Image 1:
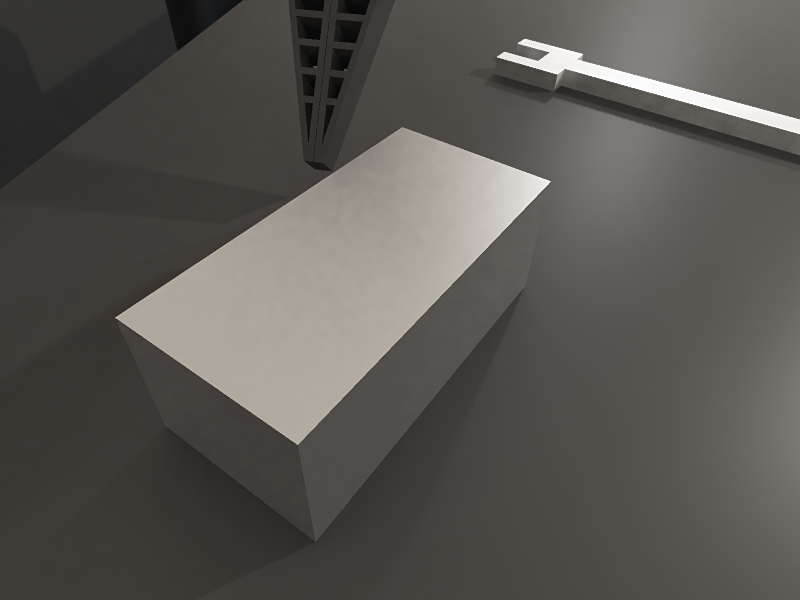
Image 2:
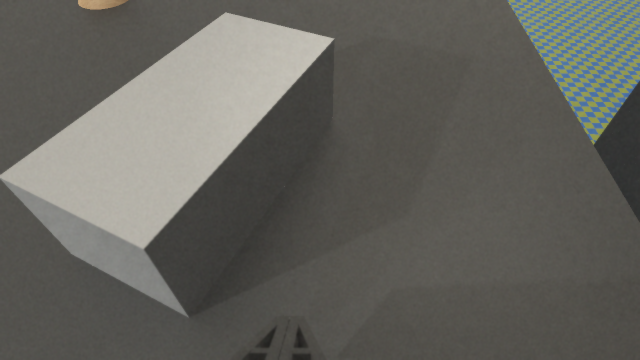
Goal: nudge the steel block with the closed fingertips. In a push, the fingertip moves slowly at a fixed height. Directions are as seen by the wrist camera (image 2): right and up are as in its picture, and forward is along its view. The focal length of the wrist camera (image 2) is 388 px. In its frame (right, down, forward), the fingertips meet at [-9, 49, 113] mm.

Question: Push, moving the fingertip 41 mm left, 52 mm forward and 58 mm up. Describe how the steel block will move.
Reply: It slides, and turns clockwise by about 15° (seen from above).

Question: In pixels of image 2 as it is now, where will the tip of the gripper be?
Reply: [202, 157]

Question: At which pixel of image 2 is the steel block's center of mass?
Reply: [210, 140]

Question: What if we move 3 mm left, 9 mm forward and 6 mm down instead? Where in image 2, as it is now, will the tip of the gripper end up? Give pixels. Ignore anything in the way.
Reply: [281, 354]

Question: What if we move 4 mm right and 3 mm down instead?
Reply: [303, 356]
